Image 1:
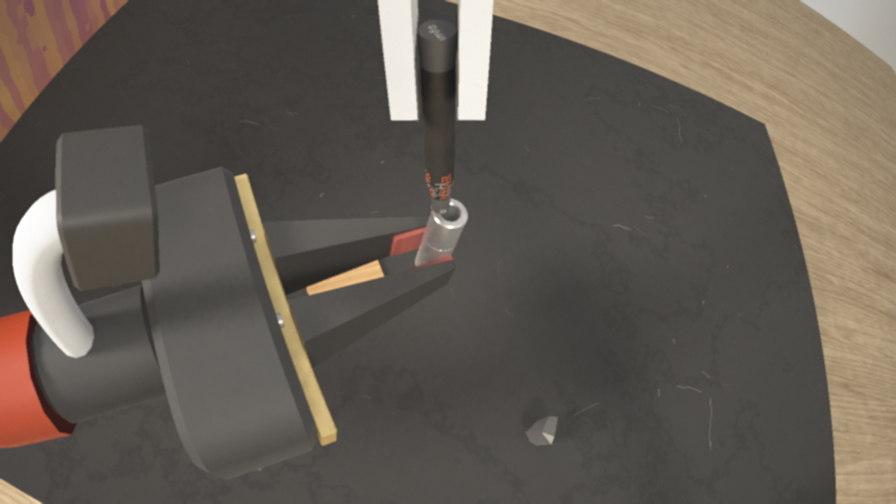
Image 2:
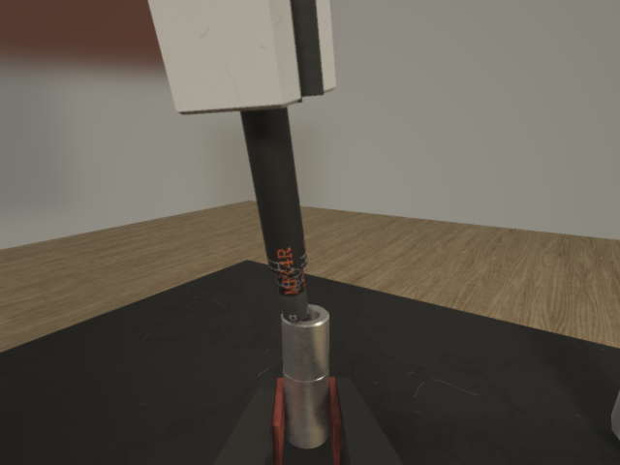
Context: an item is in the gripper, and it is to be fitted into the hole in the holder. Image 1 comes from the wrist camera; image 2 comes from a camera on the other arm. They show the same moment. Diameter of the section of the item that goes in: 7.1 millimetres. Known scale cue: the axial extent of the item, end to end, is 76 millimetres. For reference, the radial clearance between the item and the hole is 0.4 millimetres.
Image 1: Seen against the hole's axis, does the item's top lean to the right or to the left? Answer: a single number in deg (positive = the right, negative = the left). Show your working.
Lower end at [440, 206]
50 mm back along its center line: [438, 103]
If it were straight, that would be at [476, 107]
The difference has a component of 36.7 px to the left
At about 3.47 px/mm, that's 36.7 / 3.47 = 10.6 mm
Its top leans asin(10.6 / 50) = 12° that way, so its lower end points to the right
Final answer: -12
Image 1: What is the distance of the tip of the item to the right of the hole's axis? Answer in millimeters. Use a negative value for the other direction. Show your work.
Lower end at [440, 206], hole at [450, 212]
Gap along the axis ≈ 1.7 mm
Pushed straight in, it lands at [439, 209]
Its miss has a component of 11.1 px to the left
Scale that way ≈ 2.73 px/mm
Offset = 11.1 / 2.73 = 4.1 mm
Final answer: -4.1
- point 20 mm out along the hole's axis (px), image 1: [463, 178]
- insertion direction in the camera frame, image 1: [-0.22, 0.50, 0.84]
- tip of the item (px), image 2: [295, 314]
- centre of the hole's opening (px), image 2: [305, 313]
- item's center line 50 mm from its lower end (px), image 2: [265, 121]
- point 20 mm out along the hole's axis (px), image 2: [304, 244]
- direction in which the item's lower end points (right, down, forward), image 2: [0.12, 0.90, 0.43]
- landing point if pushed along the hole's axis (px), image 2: [296, 319]
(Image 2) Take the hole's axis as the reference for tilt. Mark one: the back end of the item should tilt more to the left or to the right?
right
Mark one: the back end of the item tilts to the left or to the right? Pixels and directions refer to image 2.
left
